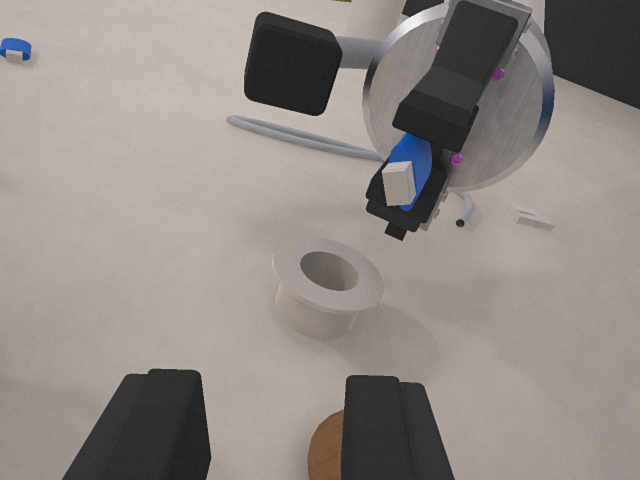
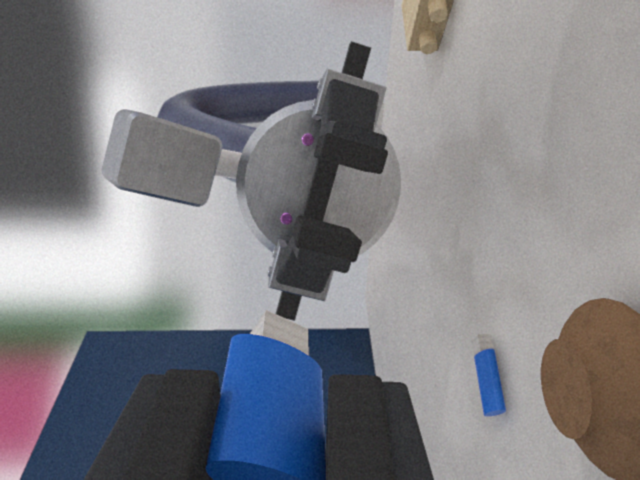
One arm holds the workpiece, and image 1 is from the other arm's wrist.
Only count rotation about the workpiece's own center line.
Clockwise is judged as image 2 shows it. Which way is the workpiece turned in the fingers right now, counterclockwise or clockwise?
Clockwise
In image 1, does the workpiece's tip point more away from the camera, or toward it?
Toward
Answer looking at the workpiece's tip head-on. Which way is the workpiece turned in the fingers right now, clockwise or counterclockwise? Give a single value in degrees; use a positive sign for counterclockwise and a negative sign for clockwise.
29.4
